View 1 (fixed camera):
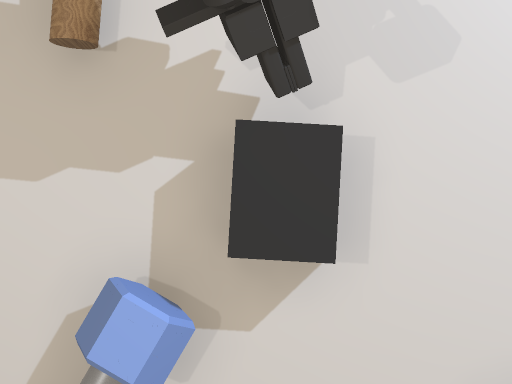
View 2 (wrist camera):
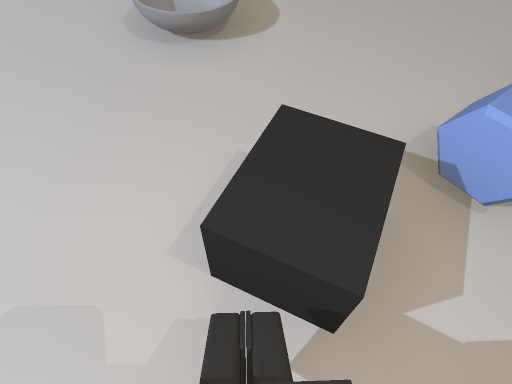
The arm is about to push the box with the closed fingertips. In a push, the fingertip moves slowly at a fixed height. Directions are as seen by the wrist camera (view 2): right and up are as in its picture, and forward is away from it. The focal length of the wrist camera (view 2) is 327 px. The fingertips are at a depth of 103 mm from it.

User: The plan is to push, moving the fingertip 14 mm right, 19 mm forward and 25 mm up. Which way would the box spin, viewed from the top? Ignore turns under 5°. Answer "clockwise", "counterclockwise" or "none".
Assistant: none

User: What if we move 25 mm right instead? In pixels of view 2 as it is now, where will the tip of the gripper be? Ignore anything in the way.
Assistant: [324, 344]

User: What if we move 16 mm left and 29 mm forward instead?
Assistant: [208, 311]
